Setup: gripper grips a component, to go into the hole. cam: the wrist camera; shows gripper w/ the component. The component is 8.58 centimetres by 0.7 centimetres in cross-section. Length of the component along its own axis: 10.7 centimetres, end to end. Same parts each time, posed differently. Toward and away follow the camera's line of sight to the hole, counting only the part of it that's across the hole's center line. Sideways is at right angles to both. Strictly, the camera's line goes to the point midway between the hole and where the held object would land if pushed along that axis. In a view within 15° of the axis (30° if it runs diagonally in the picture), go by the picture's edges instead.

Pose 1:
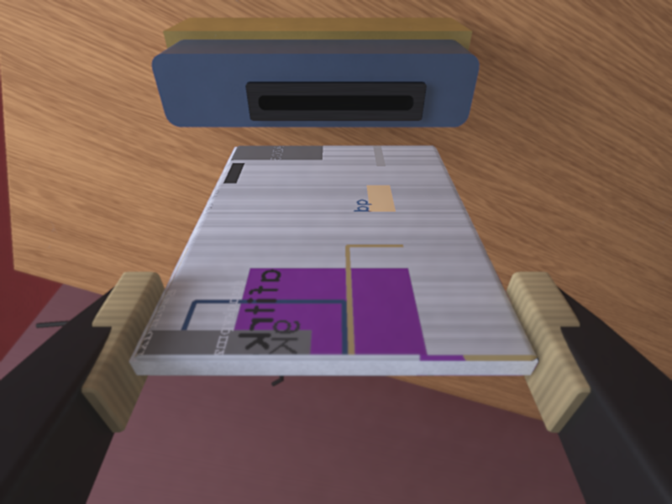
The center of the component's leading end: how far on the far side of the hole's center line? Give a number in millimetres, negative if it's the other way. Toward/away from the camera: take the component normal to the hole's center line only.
0.0
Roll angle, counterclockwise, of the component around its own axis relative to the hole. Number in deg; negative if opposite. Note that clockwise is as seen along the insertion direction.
0
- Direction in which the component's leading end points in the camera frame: [0.00, -0.63, 0.78]
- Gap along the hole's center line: 64.9 mm

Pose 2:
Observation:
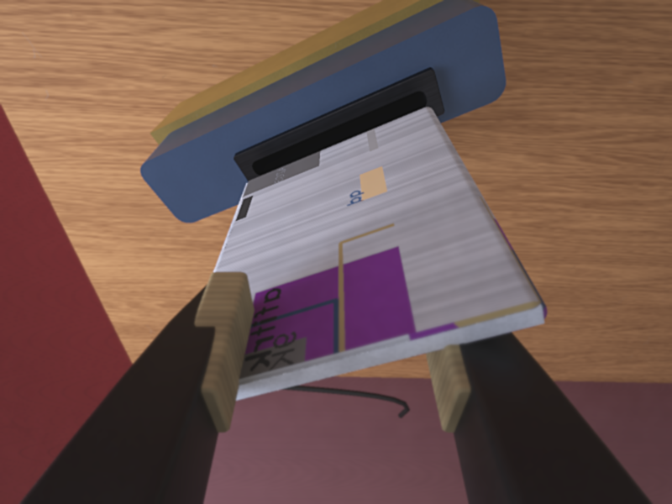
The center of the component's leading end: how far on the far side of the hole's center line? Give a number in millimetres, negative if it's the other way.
0.0
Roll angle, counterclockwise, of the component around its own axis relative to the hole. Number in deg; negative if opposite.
0
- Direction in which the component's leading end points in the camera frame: [0.00, -0.63, 0.78]
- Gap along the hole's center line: 17.4 mm

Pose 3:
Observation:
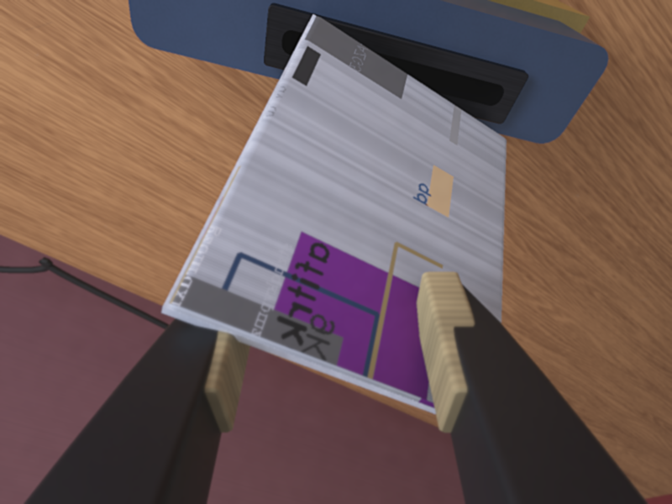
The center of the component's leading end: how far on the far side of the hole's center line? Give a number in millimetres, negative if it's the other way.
+5.3
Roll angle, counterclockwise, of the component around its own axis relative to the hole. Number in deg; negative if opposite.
-16
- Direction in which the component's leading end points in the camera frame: [0.24, -0.83, 0.50]
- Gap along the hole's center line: 9.4 mm

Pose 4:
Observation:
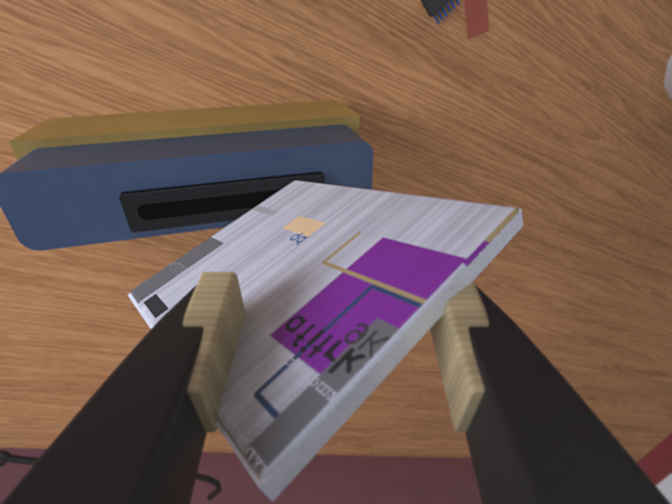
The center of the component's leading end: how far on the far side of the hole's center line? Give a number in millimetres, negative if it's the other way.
-0.8
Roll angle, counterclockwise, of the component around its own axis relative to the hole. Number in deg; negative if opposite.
+19
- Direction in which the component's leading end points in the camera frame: [-0.62, -0.21, 0.76]
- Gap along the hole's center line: 37.1 mm

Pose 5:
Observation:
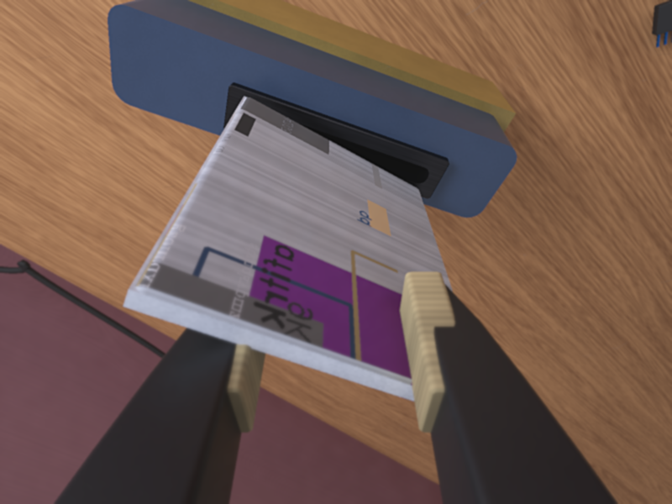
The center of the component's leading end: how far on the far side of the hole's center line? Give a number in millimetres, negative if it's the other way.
+0.1
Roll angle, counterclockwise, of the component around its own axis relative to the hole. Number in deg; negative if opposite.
-12
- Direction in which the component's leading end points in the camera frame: [0.00, -0.63, 0.78]
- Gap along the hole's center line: 5.6 mm

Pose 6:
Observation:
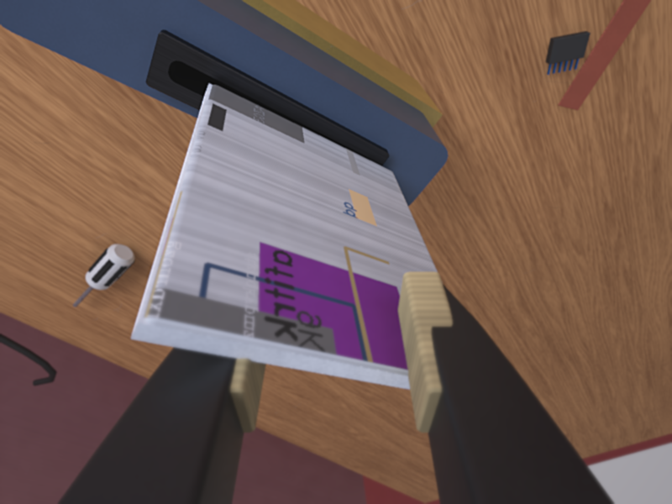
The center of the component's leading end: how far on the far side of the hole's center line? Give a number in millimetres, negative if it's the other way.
+5.8
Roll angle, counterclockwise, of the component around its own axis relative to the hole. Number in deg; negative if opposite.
0
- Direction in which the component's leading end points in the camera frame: [-0.13, -0.68, 0.72]
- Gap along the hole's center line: 2.5 mm

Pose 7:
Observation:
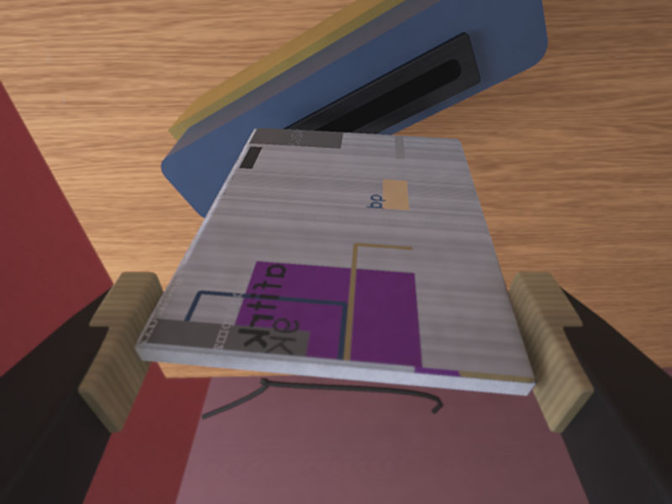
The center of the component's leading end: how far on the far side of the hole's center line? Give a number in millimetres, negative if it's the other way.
+4.9
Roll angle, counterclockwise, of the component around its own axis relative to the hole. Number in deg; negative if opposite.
-29
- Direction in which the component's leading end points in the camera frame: [0.09, -0.68, 0.73]
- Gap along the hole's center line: 12.6 mm

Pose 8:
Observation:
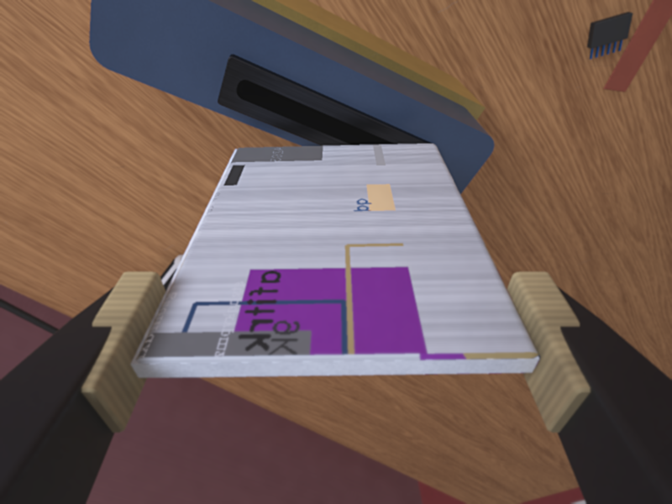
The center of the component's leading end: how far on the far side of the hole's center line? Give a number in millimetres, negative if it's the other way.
+5.6
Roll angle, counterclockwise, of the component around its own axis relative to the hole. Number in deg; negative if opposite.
+26
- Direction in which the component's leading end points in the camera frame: [0.00, -0.63, 0.78]
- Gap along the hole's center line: 13.2 mm
